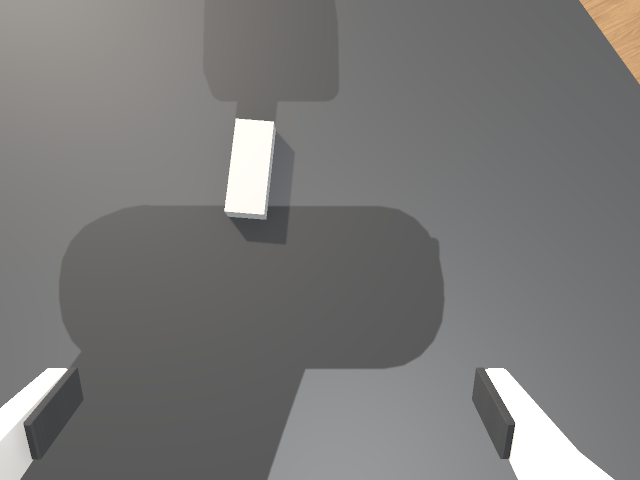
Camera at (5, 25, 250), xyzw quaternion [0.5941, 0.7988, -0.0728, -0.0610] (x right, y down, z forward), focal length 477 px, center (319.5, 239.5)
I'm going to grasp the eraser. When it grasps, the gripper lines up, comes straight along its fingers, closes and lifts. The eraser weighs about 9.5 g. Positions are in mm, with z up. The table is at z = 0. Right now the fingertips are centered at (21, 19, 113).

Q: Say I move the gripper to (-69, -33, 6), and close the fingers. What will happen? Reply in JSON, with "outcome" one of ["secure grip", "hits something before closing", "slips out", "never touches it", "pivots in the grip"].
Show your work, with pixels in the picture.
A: Open fingertips: (151, 165) and (352, 166)
Their height above the table: 6 mm
Way in: clear.
The fingers overlap it by 9 mm from their tips.
Width at the pads: 20 mm
Once gripped, the pads press on it head-on.
Weight: about 9.5 g
Center of mass: (251, 169)
The pads can hold that.
Answer: {"outcome": "secure grip"}
